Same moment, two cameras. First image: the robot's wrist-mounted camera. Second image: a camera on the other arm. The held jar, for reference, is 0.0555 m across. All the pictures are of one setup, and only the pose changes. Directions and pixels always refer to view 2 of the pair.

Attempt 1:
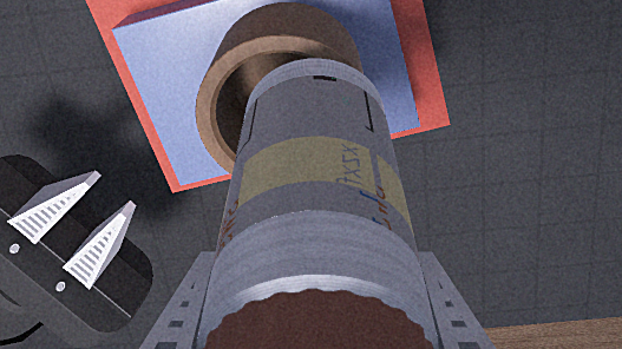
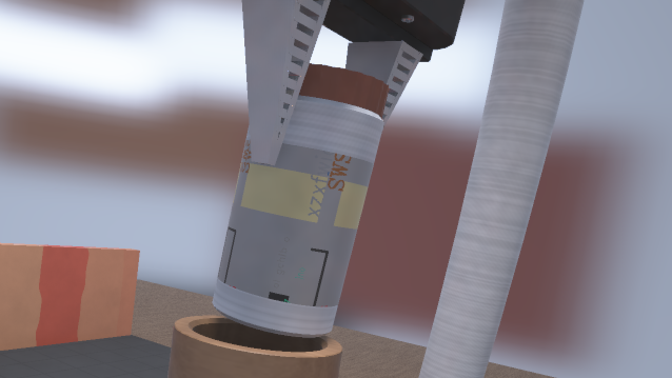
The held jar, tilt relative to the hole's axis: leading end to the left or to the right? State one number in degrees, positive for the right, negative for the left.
-5
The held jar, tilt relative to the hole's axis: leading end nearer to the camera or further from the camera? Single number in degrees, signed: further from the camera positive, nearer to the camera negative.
4
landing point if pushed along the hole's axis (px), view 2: (268, 329)

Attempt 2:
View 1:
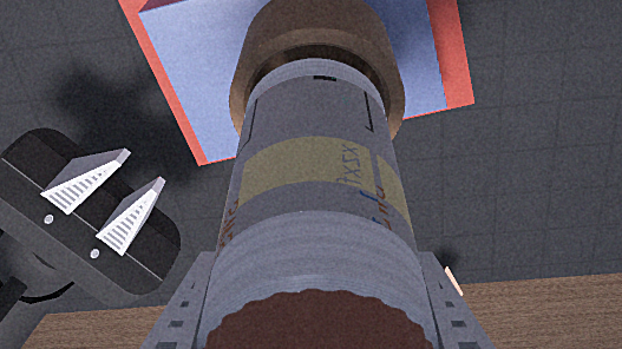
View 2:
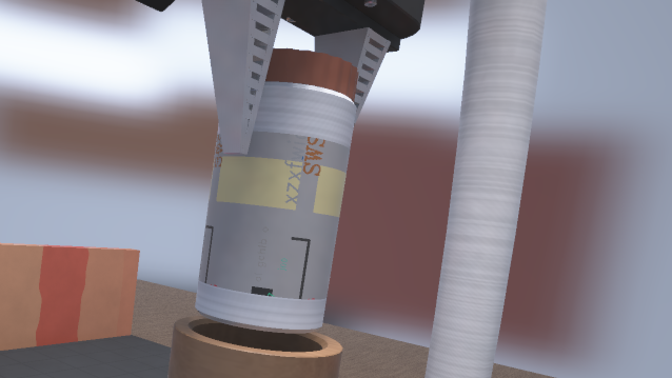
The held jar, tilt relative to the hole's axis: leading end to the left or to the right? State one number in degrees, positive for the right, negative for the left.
0
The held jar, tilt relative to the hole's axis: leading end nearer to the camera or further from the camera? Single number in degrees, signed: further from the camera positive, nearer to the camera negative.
0
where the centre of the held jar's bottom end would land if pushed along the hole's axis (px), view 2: (255, 333)
